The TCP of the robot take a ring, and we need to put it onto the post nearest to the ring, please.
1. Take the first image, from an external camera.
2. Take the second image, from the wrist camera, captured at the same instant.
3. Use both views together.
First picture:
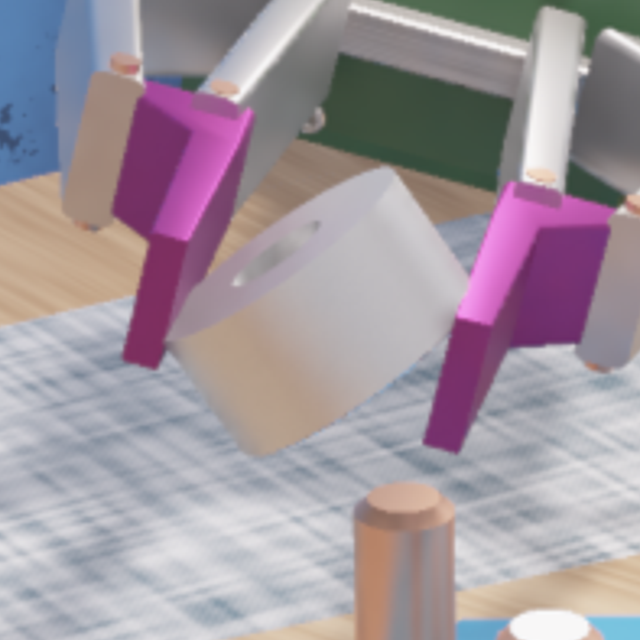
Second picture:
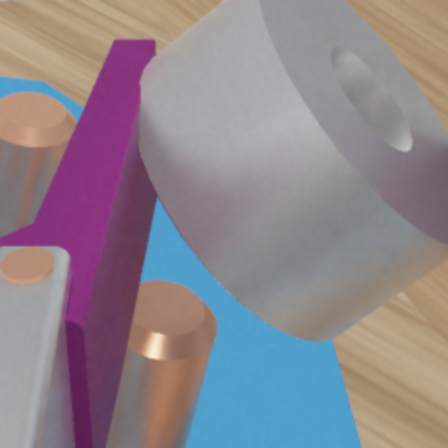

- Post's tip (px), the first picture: (403, 497)
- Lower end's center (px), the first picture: (359, 369)
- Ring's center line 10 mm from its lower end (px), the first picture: (317, 311)
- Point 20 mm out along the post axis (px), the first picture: (402, 362)
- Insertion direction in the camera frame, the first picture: [0.01, 0.96, 0.27]
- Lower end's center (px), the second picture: (245, 193)
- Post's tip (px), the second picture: (165, 307)
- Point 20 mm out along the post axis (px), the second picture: (199, 172)
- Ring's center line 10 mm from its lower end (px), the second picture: (307, 146)
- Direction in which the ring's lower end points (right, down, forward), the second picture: [-0.75, 0.61, 0.25]
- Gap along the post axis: 19 mm
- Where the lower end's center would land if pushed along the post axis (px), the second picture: (212, 316)
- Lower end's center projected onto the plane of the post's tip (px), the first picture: (361, 494)

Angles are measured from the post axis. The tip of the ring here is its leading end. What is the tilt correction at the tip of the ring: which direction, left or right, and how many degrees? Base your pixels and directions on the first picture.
Left, 34°

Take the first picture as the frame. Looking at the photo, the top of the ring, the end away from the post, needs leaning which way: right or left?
right

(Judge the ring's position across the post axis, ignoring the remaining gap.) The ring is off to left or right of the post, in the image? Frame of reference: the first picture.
Left

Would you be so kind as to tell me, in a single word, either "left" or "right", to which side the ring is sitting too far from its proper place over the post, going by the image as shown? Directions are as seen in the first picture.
left

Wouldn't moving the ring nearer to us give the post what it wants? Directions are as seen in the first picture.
Yes

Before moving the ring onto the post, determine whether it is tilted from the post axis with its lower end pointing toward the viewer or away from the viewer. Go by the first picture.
Toward

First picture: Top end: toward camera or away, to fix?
toward
